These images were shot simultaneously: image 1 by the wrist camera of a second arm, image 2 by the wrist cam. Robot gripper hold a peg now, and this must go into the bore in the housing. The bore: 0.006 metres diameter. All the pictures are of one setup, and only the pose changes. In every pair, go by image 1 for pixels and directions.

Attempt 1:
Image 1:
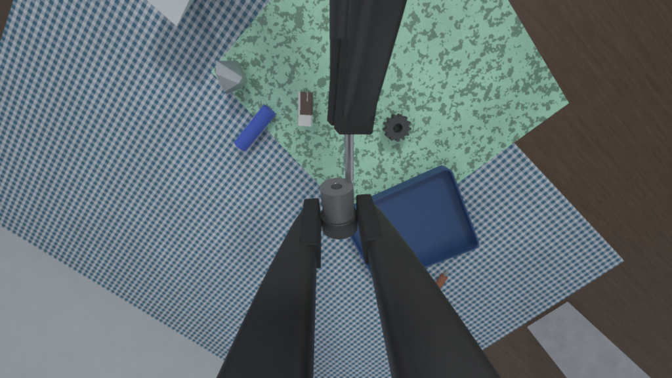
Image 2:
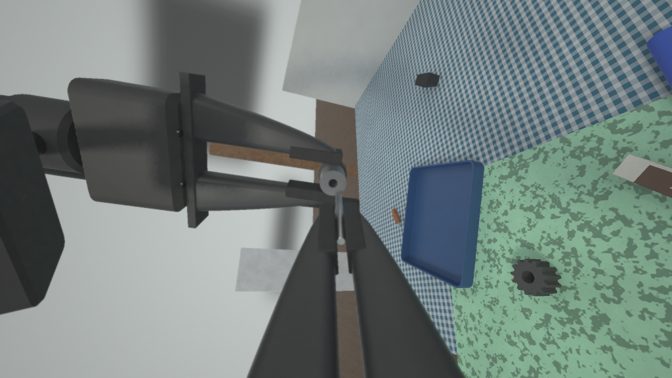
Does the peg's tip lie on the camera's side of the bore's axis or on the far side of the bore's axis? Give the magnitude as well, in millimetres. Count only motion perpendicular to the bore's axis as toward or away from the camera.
4.8 mm to the far side
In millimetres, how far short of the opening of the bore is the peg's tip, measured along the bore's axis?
0.2 mm

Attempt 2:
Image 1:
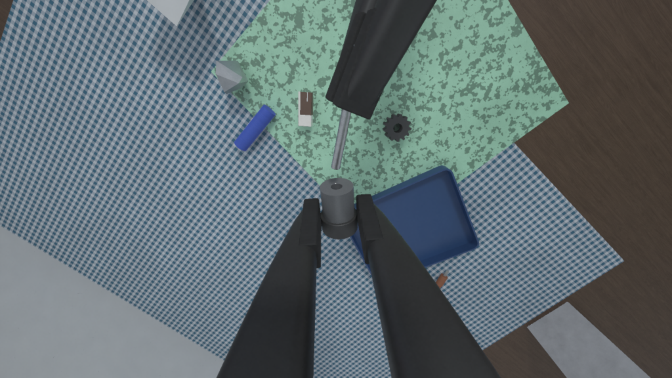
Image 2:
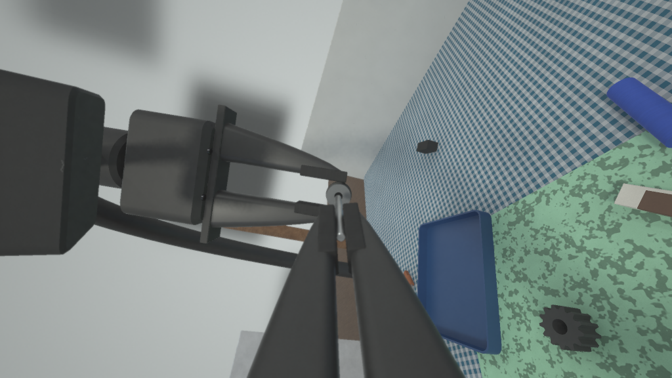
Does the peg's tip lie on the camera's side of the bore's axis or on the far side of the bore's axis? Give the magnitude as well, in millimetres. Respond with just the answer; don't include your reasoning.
0.2 mm to the camera's side
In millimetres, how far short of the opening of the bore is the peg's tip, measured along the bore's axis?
10.5 mm

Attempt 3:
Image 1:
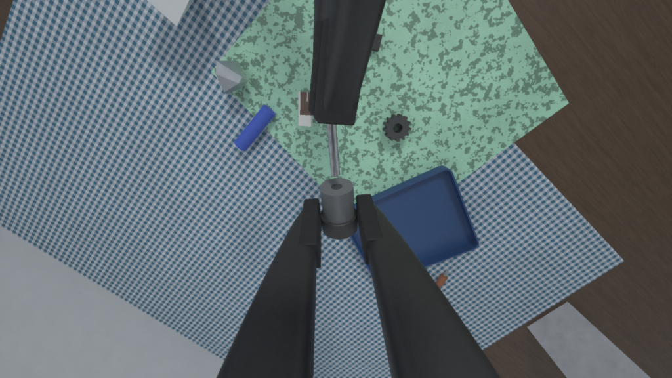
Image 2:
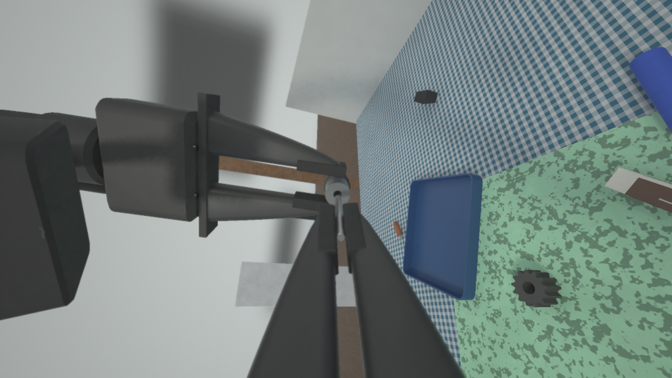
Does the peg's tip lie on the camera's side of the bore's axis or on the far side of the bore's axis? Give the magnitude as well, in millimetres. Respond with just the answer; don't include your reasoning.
0.0 mm
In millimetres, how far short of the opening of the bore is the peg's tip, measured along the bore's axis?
6.7 mm
